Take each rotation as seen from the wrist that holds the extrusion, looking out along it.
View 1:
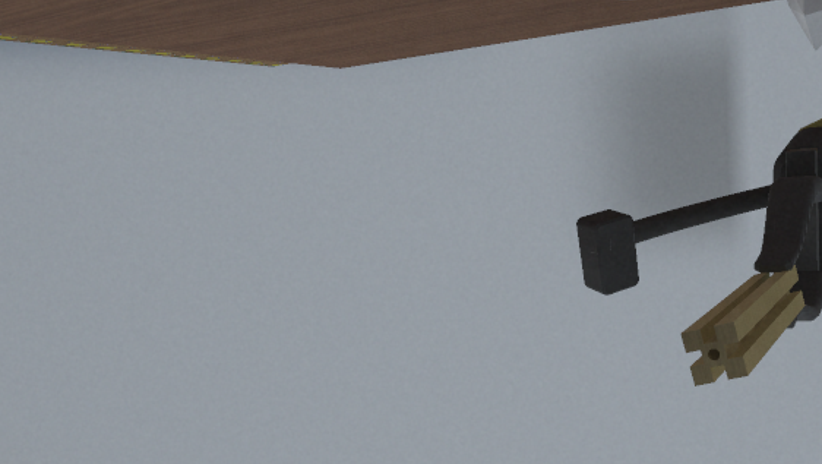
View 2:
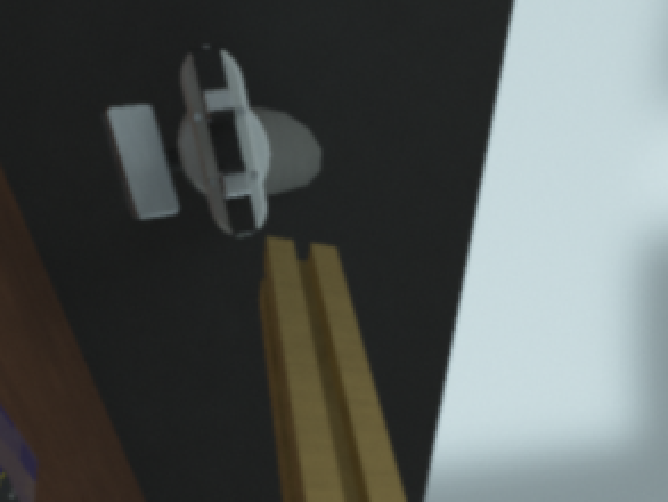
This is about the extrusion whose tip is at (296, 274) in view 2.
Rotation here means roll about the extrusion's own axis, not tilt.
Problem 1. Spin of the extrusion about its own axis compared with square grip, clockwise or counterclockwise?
Clockwise

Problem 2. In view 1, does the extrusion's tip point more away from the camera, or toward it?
Toward
